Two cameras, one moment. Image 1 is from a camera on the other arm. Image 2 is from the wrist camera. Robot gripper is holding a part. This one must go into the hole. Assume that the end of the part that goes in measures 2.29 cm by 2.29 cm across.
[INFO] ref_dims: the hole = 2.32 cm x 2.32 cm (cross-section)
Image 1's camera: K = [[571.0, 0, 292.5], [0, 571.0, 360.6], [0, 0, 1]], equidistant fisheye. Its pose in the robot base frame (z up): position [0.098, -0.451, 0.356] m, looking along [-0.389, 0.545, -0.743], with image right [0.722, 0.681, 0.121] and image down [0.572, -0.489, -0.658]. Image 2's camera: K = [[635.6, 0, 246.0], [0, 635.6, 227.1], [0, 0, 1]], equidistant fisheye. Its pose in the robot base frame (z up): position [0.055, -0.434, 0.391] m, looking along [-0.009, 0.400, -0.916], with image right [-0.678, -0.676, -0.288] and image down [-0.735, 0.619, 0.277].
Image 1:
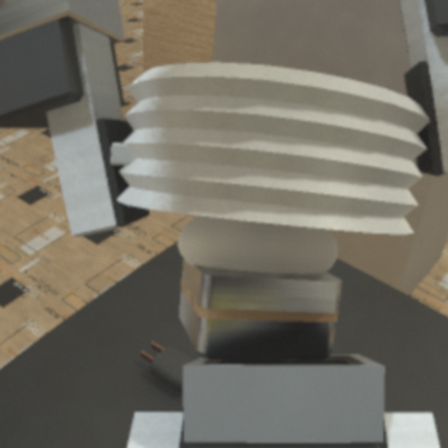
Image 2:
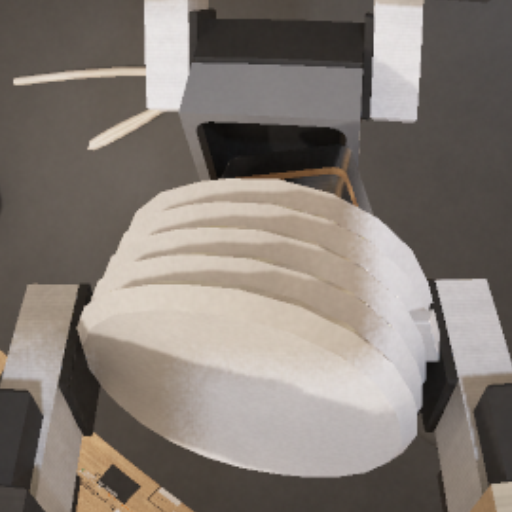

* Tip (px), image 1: [250, 338]
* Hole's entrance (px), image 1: [283, 359]
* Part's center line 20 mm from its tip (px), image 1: [262, 225]
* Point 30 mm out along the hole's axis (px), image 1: [284, 184]
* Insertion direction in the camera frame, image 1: [0.00, 1.00, 0.07]
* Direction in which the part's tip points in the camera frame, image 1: [-0.12, 0.94, 0.32]
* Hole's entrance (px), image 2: [274, 167]
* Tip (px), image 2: [306, 197]
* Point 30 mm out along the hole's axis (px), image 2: [250, 327]
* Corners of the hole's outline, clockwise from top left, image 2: [199, 124], [340, 131], [339, 205], [220, 197]
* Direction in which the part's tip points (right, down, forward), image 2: [0.28, -0.71, 0.65]
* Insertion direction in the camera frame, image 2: [0.14, -0.87, 0.47]
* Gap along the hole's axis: 3.3 mm
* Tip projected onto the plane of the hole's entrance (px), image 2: [308, 181]
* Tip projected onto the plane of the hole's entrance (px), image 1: [250, 357]
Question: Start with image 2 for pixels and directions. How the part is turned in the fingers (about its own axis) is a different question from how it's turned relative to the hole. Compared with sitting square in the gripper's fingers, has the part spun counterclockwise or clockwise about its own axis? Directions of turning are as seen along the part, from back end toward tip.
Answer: Counterclockwise
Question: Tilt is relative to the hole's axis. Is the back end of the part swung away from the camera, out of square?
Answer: No
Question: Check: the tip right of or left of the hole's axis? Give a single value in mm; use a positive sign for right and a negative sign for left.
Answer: 6.4
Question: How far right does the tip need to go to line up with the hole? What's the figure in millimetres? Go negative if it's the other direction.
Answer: -6.4
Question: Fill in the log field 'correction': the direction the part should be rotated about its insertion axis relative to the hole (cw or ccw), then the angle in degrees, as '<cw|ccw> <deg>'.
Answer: cw 19
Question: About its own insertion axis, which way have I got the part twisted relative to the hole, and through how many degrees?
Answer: Counterclockwise, through 19 degrees.
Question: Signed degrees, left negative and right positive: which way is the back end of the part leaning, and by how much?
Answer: -8°
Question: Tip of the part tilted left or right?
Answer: Right
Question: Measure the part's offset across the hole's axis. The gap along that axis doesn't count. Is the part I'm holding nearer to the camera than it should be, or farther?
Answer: It's farther than it should be.
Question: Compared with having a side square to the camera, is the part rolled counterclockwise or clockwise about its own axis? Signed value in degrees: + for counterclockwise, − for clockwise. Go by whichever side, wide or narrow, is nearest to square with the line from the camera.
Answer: 31
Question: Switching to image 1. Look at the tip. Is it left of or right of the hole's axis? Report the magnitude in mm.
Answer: 5.8 mm left
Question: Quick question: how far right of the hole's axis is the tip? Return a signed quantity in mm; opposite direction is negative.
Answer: -5.8
